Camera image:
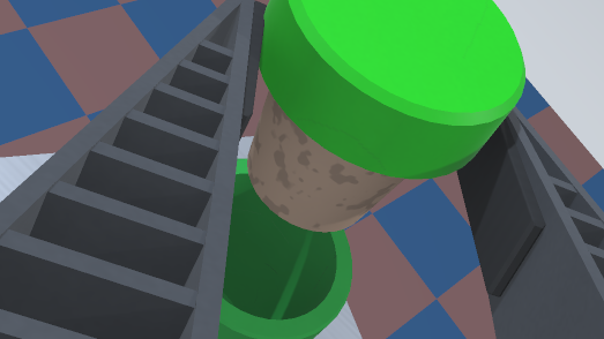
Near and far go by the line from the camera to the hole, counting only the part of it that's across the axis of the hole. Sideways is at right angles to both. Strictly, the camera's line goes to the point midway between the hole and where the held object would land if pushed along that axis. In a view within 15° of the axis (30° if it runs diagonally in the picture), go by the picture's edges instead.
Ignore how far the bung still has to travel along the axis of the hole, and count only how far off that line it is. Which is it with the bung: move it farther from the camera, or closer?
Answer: Move it closer to the camera, 4 mm.
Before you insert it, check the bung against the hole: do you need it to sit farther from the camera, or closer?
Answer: Closer
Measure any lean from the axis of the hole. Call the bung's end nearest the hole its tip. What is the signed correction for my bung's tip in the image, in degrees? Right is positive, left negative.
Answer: -6°
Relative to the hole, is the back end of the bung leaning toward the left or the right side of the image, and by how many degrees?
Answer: Toward the left side, 6 degrees
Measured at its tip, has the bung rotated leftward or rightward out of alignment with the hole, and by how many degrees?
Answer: Rightward, 6°
